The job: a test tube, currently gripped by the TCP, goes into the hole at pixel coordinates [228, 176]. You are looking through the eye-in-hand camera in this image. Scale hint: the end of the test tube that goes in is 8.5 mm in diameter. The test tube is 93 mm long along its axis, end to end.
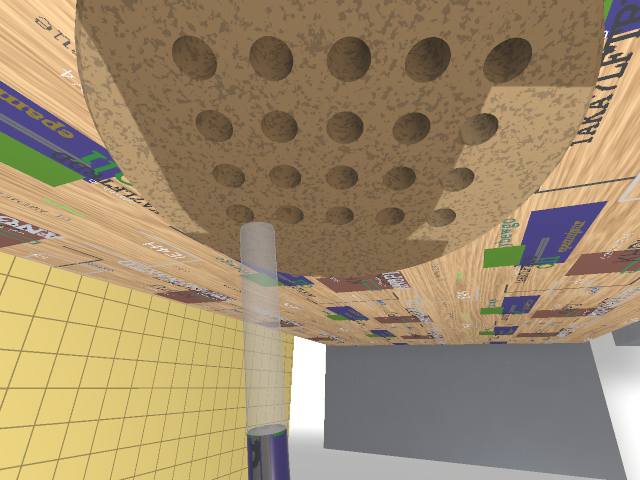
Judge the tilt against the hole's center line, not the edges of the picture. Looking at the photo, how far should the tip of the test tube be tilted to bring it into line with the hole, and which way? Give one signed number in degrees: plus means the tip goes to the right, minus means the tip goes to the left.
14°
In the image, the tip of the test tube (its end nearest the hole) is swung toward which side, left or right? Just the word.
left
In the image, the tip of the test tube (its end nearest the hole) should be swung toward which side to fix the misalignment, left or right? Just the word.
right
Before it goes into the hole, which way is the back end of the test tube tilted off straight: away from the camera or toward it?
The back end is tilted 18° away from the camera.
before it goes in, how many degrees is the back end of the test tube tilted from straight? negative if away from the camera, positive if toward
-18°
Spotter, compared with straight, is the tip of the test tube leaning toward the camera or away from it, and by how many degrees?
Toward the camera, 18°
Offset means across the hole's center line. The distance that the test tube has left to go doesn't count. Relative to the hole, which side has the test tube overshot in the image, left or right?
Right
